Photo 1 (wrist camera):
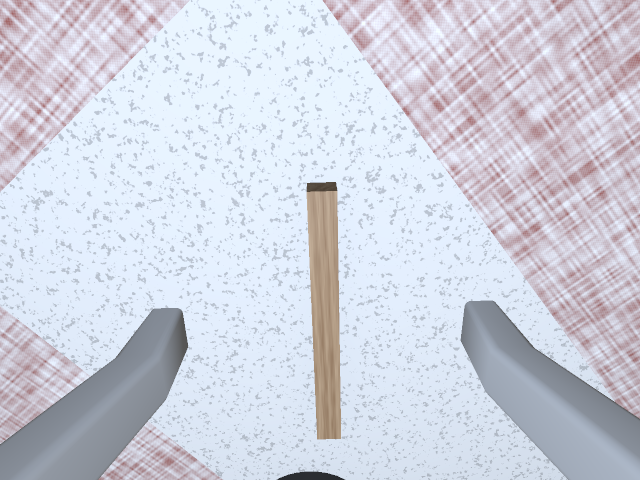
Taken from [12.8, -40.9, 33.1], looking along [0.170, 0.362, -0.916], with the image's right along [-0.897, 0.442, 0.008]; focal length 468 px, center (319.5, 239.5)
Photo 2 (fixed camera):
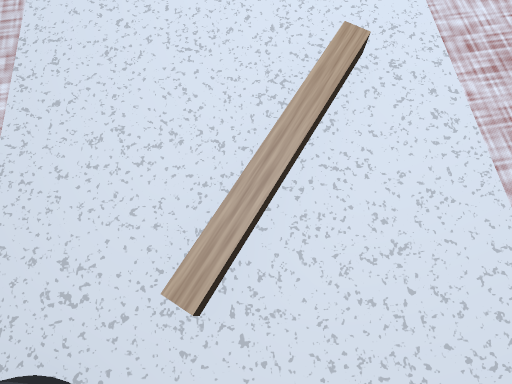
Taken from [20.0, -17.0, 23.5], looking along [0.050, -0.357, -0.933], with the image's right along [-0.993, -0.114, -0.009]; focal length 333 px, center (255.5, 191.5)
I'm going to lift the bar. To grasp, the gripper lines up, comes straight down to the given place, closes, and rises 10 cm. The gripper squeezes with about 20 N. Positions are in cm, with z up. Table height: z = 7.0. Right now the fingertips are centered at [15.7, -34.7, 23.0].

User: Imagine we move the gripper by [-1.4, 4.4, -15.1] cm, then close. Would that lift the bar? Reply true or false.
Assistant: false
